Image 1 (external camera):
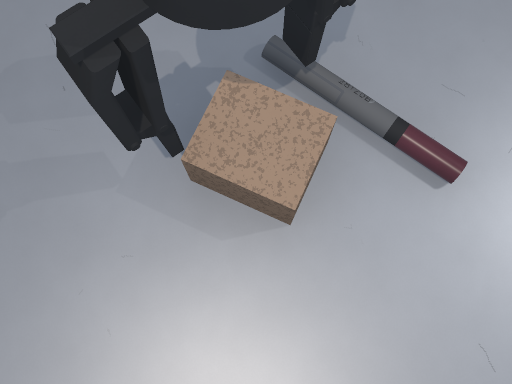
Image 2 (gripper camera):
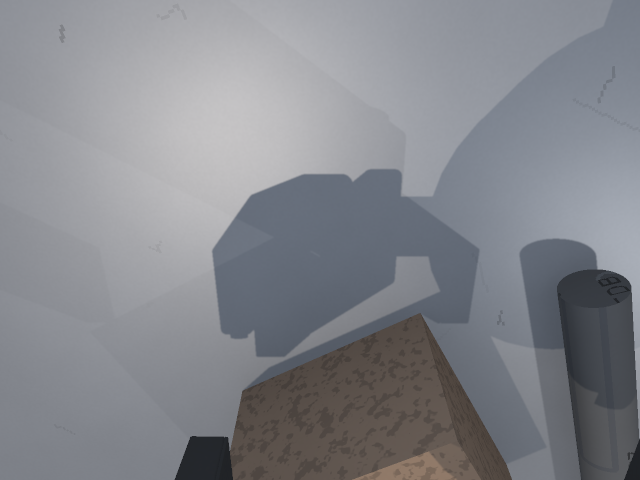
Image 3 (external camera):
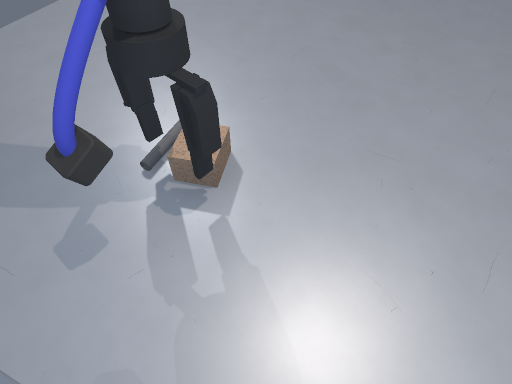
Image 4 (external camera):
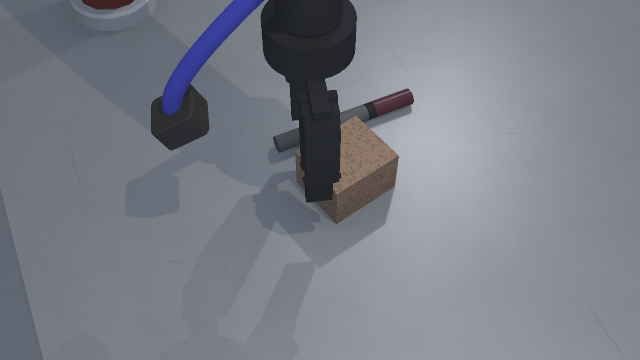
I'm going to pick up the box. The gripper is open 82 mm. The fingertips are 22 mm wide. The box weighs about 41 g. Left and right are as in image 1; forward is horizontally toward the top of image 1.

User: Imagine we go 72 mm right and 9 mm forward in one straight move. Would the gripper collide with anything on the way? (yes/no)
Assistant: yes
